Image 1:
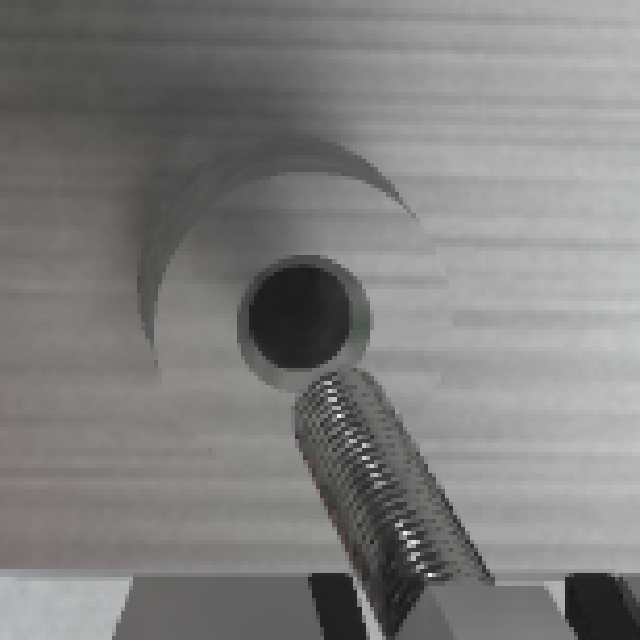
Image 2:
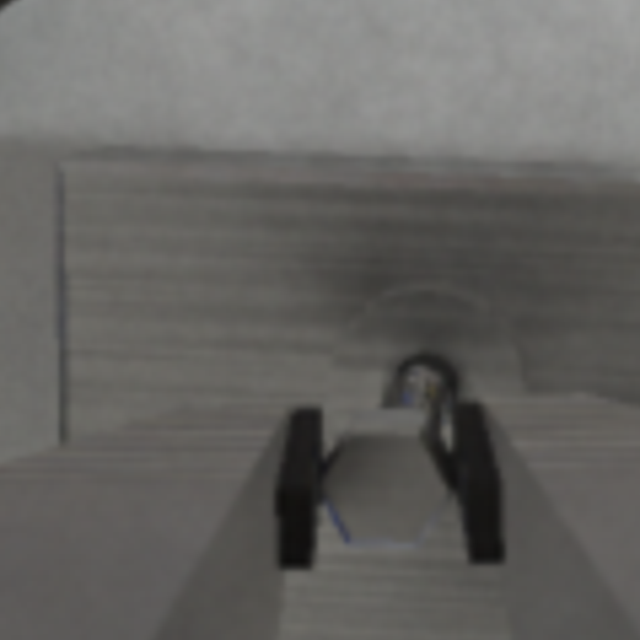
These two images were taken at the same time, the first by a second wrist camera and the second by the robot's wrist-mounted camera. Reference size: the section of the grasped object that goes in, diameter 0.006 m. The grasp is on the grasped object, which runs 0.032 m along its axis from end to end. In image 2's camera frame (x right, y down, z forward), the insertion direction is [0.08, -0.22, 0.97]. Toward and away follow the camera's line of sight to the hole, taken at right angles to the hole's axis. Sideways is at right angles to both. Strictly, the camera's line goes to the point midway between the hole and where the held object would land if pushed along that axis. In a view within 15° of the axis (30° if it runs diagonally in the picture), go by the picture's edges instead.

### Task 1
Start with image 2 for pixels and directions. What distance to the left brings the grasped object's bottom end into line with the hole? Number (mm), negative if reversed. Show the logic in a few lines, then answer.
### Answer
Tip at (417, 398), hole at (425, 388)
Gap along the axis ≈ 9.9 mm
Pushed straight in, it lands at (425, 377)
Its miss has a component of 0.5 px to the right
Scale that way ≈ 10.37 px/mm
Offset = 0.5 / 10.37 = 0.0 mm
Answer: 0.0

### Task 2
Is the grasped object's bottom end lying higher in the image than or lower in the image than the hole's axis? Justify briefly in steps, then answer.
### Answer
Tip at (417, 398), hole at (425, 388)
Gap along the axis ≈ 9.9 mm
Pushed straight in, it lands at (425, 377)
Its miss has a component of 10.5 px toward the top of the picture
Scale that way ≈ 10.2 px/mm
Offset = 10.5 / 10.2 = 1.0 mm
Answer: higher

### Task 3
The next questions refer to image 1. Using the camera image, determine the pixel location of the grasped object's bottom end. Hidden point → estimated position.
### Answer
(340, 415)

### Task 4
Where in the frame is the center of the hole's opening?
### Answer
(304, 324)

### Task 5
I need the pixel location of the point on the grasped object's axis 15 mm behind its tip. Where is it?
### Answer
(412, 556)

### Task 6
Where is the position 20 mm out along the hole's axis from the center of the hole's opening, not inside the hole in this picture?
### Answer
(388, 486)

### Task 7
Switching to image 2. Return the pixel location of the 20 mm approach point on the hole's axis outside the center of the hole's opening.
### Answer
(408, 435)

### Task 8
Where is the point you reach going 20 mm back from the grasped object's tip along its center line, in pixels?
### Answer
(398, 450)

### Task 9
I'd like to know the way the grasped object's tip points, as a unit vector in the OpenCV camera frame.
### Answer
[0.08, -0.22, 0.97]

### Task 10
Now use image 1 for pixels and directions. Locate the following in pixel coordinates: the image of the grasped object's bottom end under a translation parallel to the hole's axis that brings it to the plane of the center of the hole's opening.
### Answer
(302, 341)
